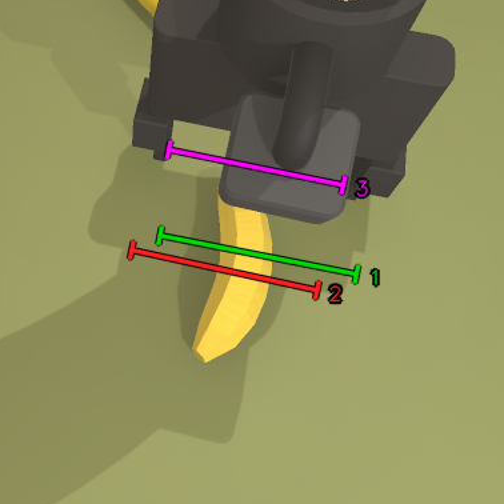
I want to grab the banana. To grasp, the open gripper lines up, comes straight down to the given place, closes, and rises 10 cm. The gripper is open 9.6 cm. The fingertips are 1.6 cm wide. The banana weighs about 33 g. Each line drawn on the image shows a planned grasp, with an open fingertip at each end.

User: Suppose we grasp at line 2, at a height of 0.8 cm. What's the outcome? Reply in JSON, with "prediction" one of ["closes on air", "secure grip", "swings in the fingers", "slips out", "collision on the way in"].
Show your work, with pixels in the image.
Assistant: Open fingertips: (131, 250) and (317, 290)
Way in: clear.
The fingers overlap it by 1.5 cm from their tips.
Width at the pads: 2.6 cm
Once gripped, the pads press on it head-on.
Weight: about 33 g
Center of mass: (238, 265), 0.4 cm horizontally from the middle of where it's gripped
The pads can hold that.
Answer: {"prediction": "secure grip"}
